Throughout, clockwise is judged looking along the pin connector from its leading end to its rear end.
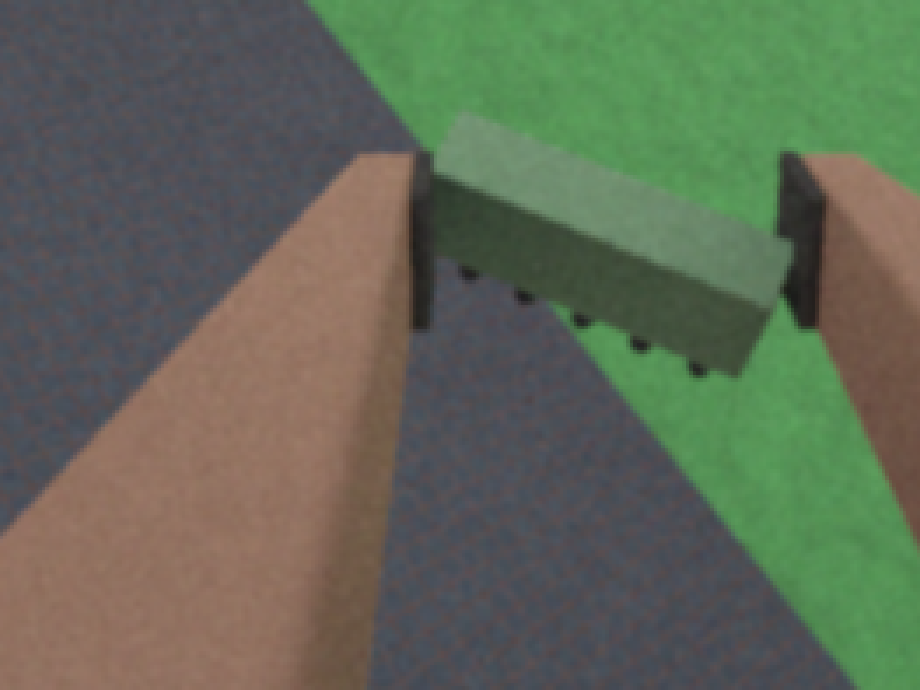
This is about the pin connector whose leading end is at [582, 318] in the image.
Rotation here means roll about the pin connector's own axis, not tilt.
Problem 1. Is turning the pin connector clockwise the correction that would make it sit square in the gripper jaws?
Yes

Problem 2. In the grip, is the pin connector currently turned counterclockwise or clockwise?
Counterclockwise
